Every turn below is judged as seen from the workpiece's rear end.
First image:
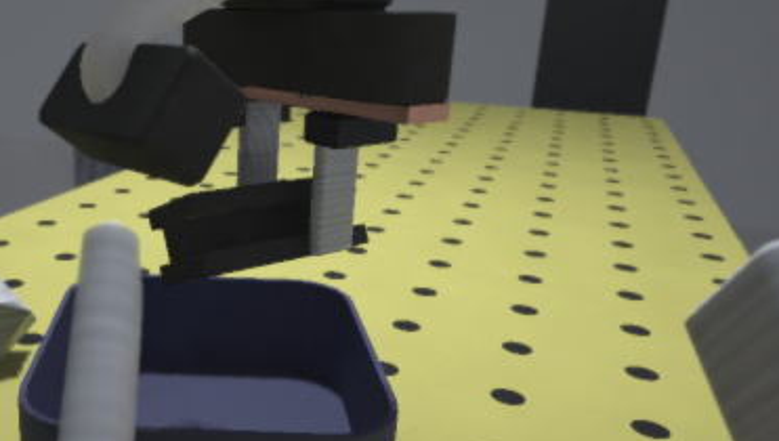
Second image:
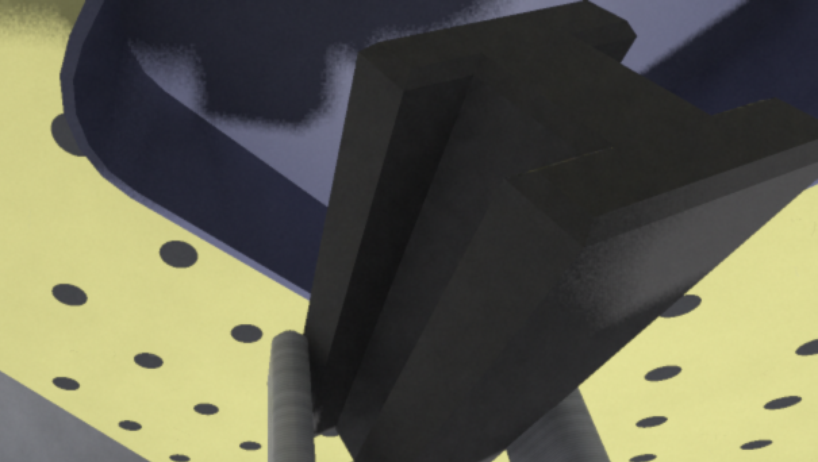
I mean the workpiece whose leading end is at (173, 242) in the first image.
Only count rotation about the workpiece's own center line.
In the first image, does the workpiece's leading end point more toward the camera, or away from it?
toward
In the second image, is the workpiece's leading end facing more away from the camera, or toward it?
toward
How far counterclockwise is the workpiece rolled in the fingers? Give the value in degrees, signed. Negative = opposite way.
-25
